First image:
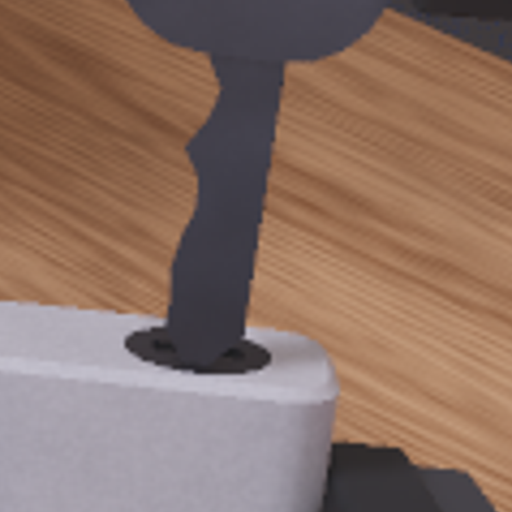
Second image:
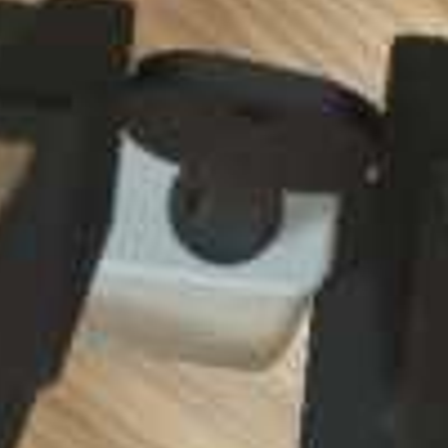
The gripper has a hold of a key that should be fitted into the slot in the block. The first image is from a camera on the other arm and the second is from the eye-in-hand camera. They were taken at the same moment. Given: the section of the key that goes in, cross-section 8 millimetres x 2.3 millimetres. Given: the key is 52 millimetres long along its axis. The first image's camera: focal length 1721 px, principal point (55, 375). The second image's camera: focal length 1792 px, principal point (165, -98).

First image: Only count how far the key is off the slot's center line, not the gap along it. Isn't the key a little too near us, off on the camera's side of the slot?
Yes
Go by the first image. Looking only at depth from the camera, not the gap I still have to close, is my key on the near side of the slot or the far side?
It's on the near side.
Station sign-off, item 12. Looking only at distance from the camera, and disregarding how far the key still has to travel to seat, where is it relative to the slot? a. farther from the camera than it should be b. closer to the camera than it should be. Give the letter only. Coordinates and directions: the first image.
b
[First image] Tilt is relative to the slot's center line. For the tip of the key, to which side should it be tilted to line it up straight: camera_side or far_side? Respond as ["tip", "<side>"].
["tip", "far_side"]
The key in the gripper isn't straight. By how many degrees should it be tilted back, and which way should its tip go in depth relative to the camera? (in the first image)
6°, tip away from the camera
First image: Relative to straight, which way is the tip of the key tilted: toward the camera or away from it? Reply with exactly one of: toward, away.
toward
